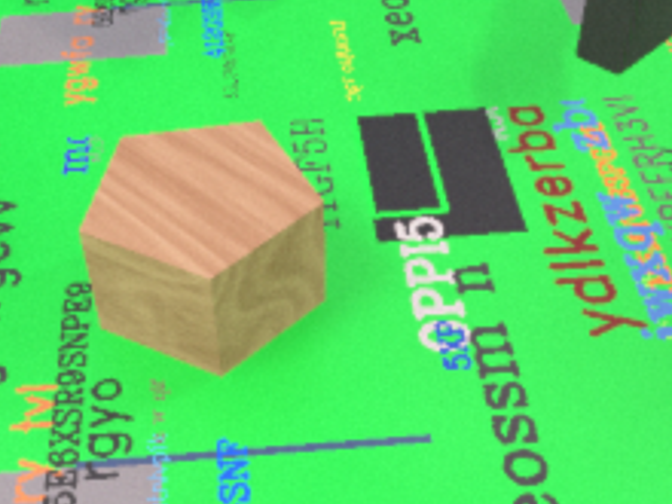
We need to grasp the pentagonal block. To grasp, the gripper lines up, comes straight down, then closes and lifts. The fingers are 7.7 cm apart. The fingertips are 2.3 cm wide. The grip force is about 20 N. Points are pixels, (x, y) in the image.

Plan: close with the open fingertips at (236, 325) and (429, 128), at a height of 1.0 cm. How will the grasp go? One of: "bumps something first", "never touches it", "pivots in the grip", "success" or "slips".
bumps something first
